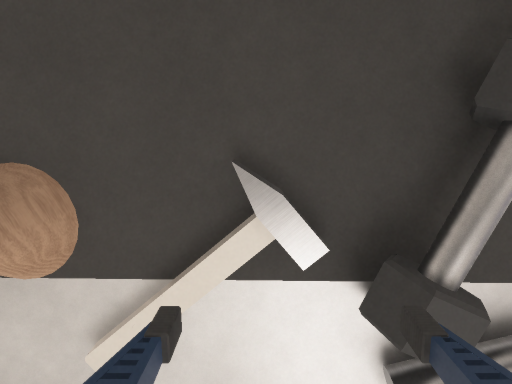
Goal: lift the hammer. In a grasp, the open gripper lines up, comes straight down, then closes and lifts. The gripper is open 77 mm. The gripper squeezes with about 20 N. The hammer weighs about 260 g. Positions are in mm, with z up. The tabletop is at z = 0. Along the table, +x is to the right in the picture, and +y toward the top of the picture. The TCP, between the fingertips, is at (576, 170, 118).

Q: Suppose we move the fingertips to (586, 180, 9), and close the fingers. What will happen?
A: It's held firmly, and lifts cleanly.

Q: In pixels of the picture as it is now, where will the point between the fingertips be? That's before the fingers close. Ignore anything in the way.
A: (290, 216)

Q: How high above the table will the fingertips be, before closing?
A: 9 mm
